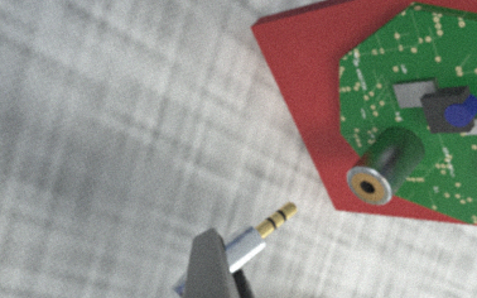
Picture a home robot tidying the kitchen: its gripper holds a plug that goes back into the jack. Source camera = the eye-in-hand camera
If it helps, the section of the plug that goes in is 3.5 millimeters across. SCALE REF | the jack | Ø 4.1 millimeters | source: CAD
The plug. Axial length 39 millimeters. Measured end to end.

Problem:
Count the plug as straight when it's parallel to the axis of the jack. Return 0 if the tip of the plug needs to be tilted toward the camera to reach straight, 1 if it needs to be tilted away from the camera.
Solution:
0

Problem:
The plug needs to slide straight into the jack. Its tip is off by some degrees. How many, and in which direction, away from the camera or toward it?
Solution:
1.8 degrees, away from the camera.

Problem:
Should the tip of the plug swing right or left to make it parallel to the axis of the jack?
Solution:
left

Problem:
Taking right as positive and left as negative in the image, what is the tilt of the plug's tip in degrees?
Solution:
9.5°

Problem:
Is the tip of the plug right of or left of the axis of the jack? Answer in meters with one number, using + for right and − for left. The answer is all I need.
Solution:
-0.011

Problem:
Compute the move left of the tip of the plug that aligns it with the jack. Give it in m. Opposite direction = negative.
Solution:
-0.011

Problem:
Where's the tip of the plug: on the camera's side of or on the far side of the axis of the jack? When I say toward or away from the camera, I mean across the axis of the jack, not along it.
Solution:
far side

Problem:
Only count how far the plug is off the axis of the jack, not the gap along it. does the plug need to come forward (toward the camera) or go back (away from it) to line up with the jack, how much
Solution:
forward, 10 mm
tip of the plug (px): (293, 206)
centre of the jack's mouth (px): (367, 187)
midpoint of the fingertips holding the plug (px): (221, 258)
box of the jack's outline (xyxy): [359, 180, 375, 193]
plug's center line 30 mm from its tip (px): (204, 275)
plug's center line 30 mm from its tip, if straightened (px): (219, 291)
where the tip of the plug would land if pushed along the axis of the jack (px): (316, 179)
